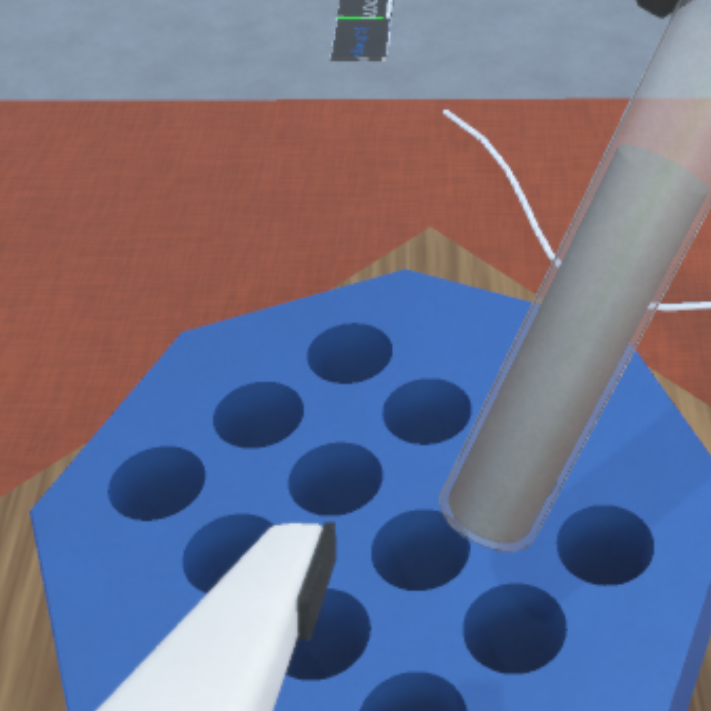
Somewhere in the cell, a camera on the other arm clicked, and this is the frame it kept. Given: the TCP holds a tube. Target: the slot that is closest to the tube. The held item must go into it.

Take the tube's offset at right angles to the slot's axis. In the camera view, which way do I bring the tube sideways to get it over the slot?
To the right

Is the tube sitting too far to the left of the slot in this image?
Yes

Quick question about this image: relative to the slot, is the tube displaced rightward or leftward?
It's displaced leftward.

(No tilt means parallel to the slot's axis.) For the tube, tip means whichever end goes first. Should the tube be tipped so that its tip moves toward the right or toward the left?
Its tip should move toward the right.

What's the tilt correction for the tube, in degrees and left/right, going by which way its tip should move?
25° right

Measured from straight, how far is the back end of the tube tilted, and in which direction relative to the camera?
19°, away from the camera

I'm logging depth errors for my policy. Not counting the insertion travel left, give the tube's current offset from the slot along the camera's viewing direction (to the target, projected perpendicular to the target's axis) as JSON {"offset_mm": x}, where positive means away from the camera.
{"offset_mm": 2.6}

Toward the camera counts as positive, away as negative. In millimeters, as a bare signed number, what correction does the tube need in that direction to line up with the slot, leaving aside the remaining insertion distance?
2.6
